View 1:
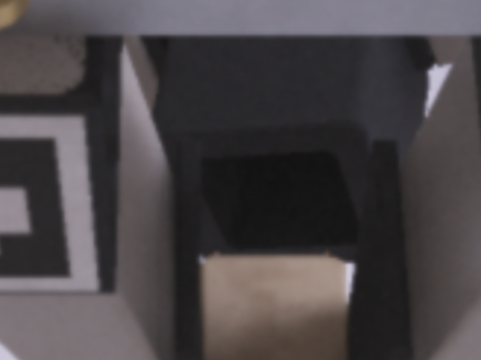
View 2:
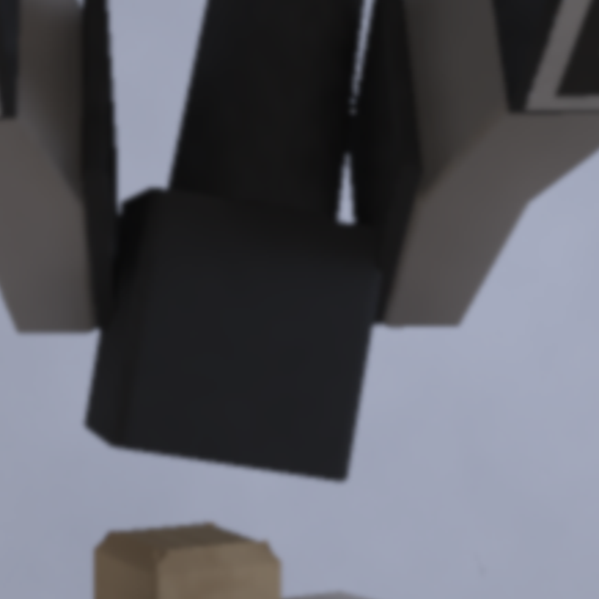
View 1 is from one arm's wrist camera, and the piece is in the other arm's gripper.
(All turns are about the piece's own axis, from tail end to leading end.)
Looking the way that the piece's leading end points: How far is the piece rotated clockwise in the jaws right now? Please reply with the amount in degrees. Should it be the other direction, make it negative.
-9
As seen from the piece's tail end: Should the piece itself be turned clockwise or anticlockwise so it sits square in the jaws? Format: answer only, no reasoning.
Clockwise
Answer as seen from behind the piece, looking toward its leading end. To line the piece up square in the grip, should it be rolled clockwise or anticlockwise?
Clockwise
